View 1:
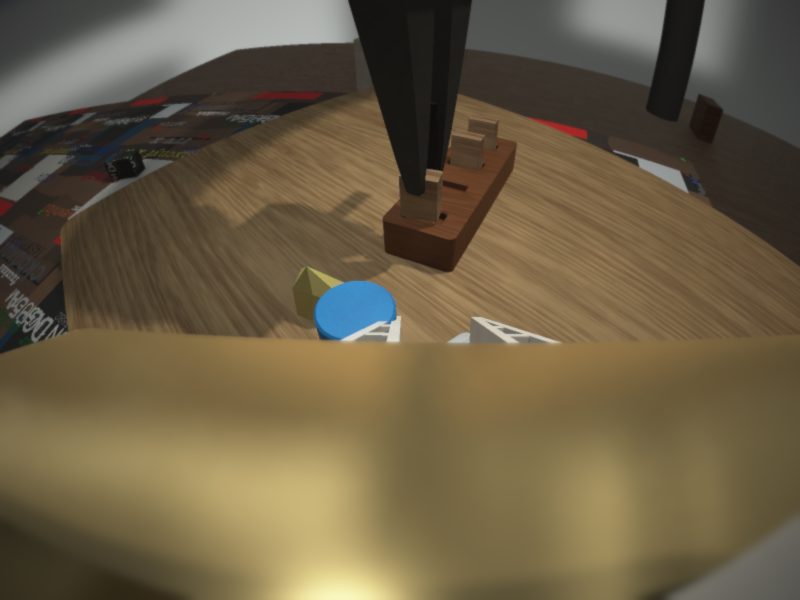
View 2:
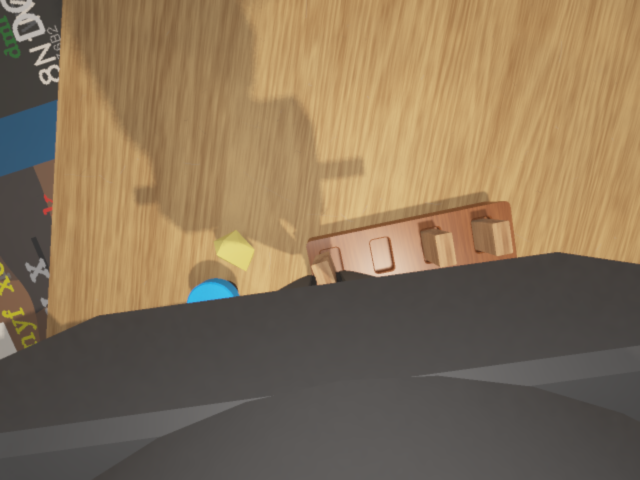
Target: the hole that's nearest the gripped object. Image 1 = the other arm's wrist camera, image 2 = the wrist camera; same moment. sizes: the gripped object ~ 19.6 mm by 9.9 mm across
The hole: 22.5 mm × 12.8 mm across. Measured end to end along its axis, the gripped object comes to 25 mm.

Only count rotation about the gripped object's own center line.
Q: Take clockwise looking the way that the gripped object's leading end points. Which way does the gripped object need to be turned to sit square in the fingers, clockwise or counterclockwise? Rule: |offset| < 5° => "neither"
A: clockwise
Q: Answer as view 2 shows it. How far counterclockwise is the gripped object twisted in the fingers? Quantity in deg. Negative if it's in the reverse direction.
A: 12
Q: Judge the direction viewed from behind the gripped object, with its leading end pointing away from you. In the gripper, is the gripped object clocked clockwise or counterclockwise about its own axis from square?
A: counterclockwise
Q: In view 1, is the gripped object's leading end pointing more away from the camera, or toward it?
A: away
